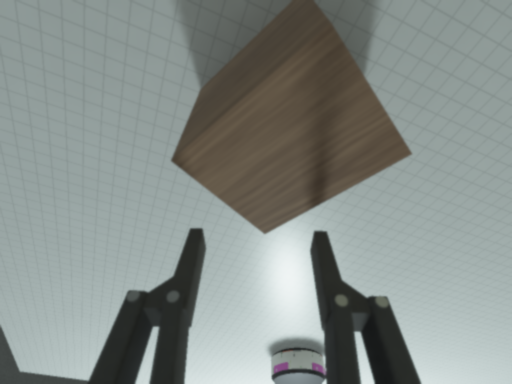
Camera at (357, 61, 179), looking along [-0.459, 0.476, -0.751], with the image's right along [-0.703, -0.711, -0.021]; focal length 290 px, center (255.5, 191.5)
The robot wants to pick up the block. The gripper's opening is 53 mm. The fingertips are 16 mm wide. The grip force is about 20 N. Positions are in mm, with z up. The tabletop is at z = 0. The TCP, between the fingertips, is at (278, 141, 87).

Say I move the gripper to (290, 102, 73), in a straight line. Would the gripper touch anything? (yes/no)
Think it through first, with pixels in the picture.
Path of the gripper's tip: (258, 240) to (303, 164)
Height above the table: 87 mm to 73 mm
After 28 mm, a finger hits the block at (359, 182).
Answer: yes

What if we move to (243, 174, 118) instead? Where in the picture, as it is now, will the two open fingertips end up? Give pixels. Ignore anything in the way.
(209, 343) and (310, 346)

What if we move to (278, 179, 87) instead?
(162, 268) and (257, 270)
